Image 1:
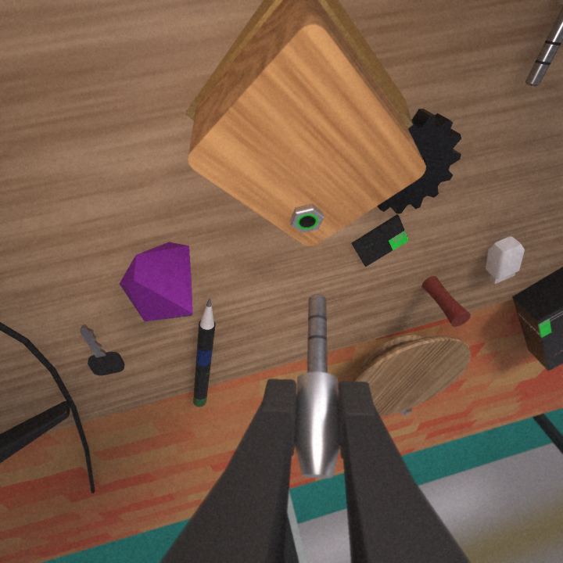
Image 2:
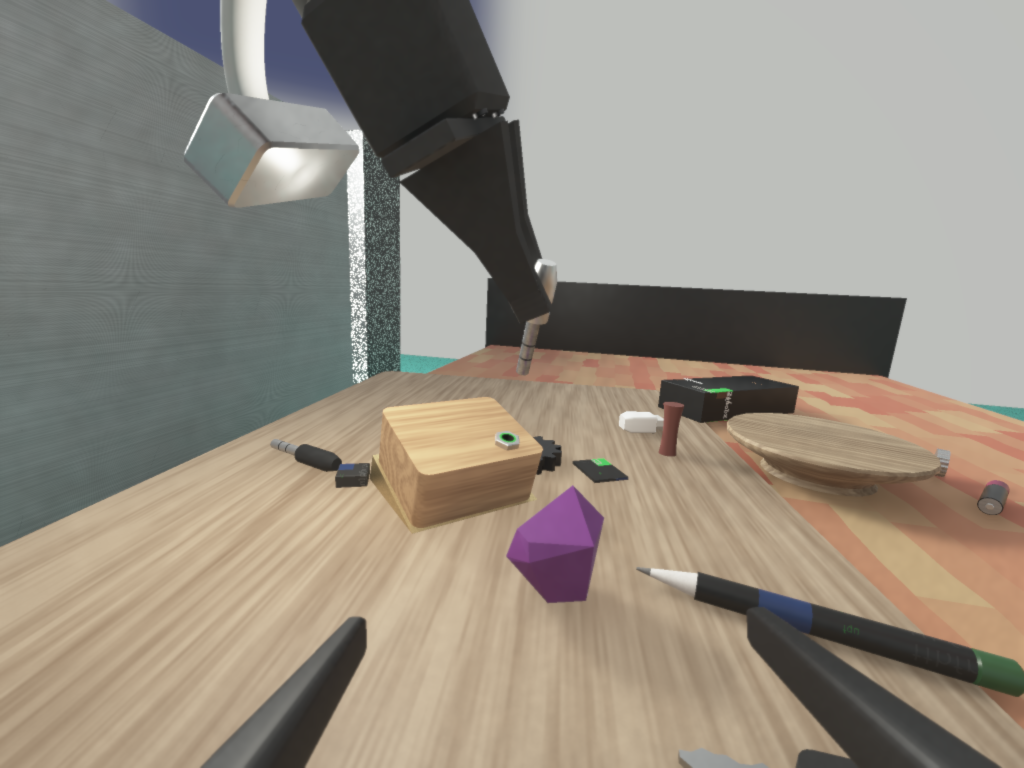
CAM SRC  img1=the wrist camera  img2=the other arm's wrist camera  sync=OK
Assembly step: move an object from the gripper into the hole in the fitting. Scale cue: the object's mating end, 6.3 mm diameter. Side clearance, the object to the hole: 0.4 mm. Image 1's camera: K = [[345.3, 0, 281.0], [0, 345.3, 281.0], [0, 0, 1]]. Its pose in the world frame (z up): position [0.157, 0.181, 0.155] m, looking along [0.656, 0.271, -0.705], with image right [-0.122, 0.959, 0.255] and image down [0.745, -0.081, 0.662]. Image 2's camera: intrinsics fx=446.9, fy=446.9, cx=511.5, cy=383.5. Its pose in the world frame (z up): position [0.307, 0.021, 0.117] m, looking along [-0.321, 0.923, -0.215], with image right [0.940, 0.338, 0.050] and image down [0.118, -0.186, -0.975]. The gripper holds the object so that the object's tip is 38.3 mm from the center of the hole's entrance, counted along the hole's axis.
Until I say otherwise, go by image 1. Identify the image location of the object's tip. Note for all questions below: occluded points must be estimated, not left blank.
(317, 297)
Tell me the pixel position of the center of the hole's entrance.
(307, 221)
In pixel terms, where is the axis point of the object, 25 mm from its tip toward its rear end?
(317, 363)
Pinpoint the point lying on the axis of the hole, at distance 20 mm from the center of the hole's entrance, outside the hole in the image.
(312, 258)
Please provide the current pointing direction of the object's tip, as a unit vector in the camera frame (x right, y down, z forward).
[0.06, -0.82, 0.57]
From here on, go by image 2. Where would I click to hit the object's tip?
(522, 373)
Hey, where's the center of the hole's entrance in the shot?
(507, 437)
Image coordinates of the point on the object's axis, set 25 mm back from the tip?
(532, 327)
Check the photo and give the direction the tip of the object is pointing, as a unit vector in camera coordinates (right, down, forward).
[-0.18, 0.83, 0.53]
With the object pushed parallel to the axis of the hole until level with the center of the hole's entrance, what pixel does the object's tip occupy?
(507, 437)
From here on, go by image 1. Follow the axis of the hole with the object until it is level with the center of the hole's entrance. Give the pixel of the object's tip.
(306, 221)
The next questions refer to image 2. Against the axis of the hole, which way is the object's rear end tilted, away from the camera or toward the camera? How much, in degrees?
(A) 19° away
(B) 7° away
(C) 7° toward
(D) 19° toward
C
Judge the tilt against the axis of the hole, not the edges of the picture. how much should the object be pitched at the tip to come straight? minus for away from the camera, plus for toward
+7°
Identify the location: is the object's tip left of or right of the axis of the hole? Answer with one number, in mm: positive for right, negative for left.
0
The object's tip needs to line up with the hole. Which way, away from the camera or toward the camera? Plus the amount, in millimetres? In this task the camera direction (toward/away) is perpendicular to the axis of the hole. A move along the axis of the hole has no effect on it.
0 mm
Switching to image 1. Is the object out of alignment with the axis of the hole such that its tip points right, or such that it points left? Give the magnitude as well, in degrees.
right, 7°
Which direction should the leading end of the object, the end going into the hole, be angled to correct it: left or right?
left
